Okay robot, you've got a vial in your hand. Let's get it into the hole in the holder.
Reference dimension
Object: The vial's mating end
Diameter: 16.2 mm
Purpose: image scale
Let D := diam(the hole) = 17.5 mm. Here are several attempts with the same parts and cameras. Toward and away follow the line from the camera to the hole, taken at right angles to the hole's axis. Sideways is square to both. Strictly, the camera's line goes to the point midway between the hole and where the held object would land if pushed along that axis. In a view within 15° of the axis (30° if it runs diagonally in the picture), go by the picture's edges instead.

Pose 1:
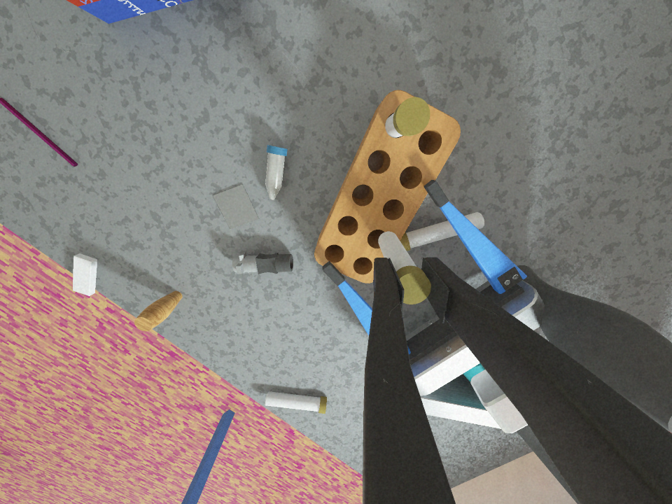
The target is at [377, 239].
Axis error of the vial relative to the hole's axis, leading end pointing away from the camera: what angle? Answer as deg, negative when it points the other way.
0

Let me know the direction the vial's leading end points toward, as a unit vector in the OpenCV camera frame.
[0.02, -0.36, 0.93]

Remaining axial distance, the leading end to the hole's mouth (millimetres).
Hard to tell at this size: roughly 0 to 12 mm. A closer look would help.

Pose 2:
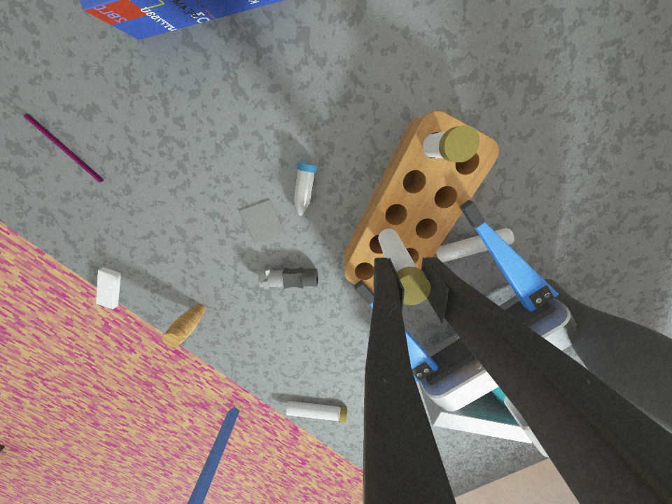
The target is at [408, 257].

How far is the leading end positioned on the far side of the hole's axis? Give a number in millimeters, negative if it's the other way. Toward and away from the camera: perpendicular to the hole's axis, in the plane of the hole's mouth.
-25.7

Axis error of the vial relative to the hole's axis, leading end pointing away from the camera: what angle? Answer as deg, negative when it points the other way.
-1

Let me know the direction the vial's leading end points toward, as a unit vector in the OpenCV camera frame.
[0.02, -0.39, 0.92]

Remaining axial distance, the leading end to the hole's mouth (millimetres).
0.6 mm

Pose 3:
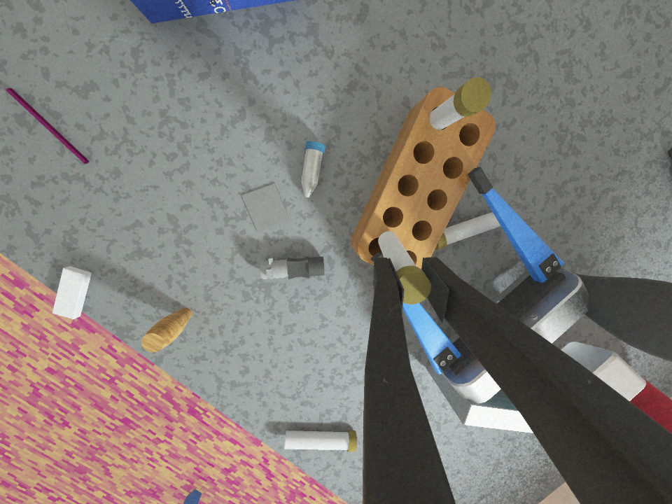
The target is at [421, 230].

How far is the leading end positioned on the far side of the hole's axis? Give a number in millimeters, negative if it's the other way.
-25.7

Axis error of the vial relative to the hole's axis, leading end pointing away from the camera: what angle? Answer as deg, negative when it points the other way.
3

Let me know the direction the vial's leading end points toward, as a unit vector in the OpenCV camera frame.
[0.02, -0.36, 0.93]

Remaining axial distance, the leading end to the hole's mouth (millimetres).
2.8 mm

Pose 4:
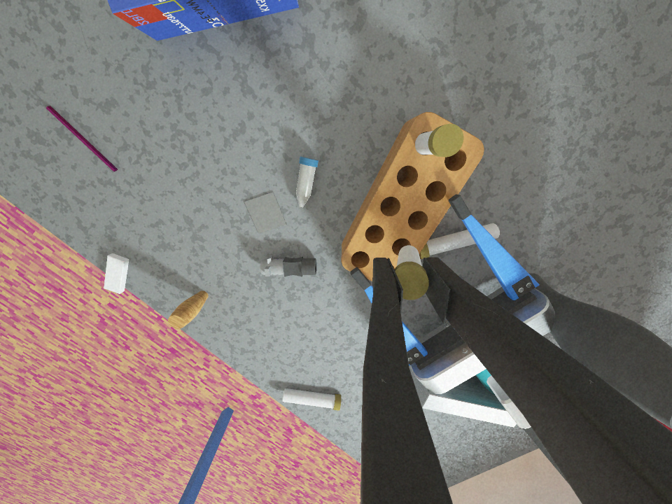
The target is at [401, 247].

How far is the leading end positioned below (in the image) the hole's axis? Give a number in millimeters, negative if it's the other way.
-1.8

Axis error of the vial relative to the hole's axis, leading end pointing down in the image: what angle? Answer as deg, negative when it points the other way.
11

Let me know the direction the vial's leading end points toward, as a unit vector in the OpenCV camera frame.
[0.27, -0.16, 0.95]

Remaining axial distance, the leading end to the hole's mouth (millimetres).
22.7 mm

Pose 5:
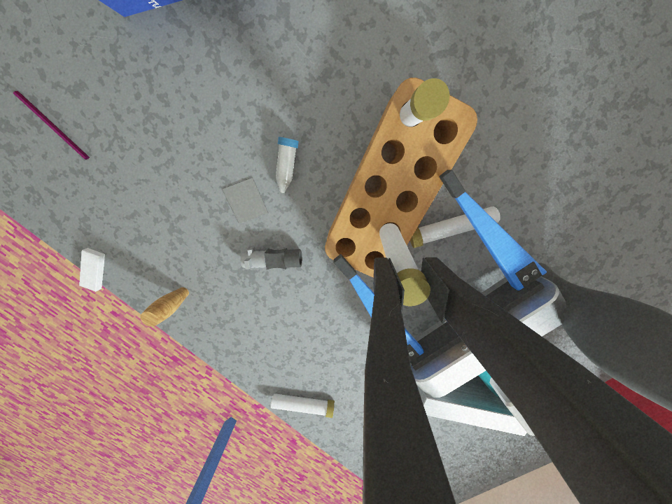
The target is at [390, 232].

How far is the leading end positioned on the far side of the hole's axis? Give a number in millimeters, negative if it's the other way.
-2.1

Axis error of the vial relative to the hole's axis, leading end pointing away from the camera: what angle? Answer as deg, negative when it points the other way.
-7

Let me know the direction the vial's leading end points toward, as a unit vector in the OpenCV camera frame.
[0.02, -0.46, 0.89]

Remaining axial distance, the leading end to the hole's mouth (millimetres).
Hard to tell at this size: roughly 0 to 9 mm. A closer look would help.

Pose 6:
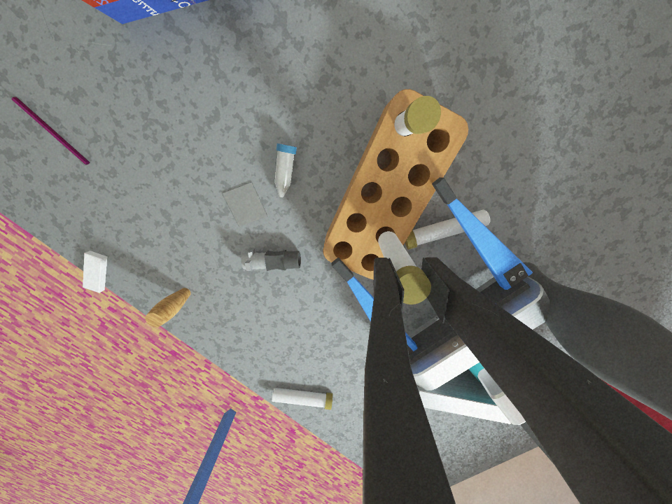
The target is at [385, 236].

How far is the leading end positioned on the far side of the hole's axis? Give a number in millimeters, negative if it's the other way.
0.0

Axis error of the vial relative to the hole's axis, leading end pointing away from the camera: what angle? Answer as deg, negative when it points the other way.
0

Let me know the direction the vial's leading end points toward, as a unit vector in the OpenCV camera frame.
[0.02, -0.36, 0.93]

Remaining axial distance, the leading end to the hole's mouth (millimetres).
Hard to tell at this size: roughly 0 to 16 mm. A closer look would help.

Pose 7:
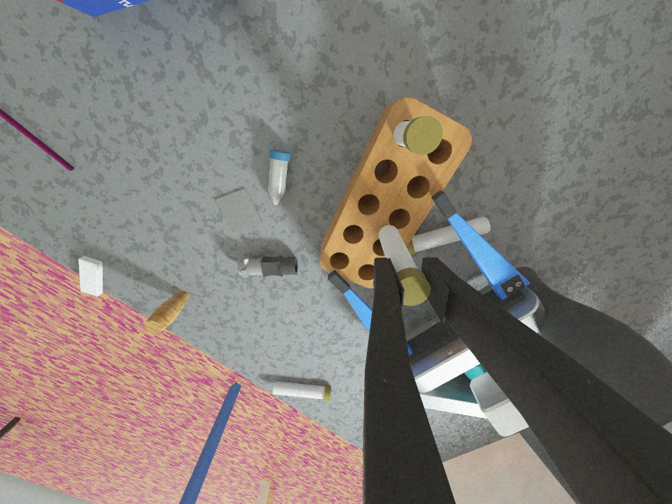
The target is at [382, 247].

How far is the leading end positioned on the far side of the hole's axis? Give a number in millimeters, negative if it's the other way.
-11.6

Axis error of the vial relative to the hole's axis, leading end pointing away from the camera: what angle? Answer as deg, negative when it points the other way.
0

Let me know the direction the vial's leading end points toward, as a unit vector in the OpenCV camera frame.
[0.02, -0.44, 0.90]

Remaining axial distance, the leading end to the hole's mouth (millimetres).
3.2 mm

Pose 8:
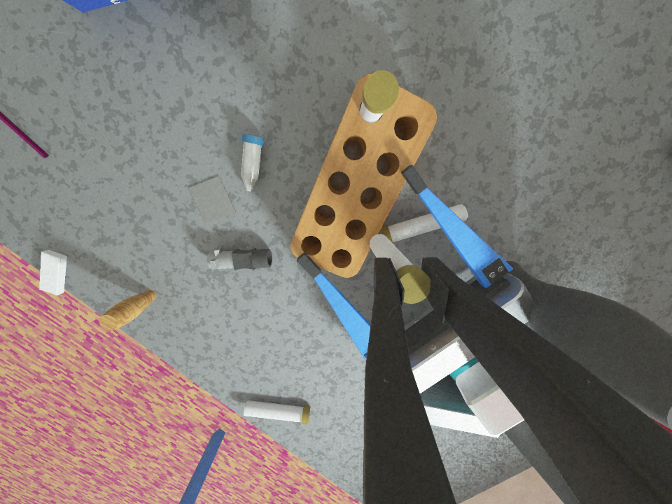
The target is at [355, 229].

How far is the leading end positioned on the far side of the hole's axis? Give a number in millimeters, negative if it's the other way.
17.6

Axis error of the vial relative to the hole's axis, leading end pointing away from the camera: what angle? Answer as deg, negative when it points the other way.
-3

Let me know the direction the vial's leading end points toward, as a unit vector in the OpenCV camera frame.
[-0.08, -0.32, 0.94]

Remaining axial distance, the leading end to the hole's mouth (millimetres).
Hard to tell from nearly end-on: roughly 0 to 5 mm. A side view would settle it.
